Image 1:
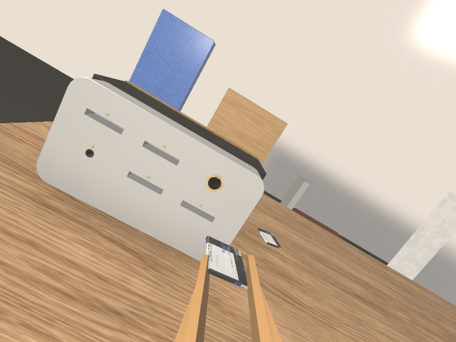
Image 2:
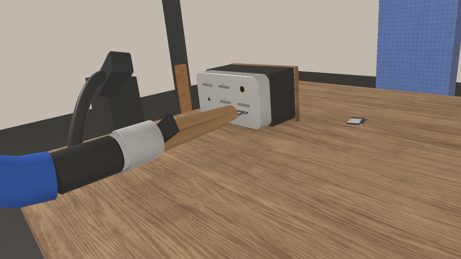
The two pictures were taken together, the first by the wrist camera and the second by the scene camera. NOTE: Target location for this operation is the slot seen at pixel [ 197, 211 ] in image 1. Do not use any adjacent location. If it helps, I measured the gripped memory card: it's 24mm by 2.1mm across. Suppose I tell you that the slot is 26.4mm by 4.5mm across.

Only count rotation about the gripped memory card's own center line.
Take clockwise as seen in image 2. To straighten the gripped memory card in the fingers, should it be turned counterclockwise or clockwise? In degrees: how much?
31° counterclockwise
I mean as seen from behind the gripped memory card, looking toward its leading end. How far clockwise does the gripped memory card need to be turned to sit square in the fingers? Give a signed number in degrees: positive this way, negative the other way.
-31
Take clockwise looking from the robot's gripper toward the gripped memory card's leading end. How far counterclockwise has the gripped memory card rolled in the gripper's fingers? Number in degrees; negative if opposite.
-31
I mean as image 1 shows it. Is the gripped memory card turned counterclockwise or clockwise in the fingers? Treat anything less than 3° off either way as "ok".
clockwise
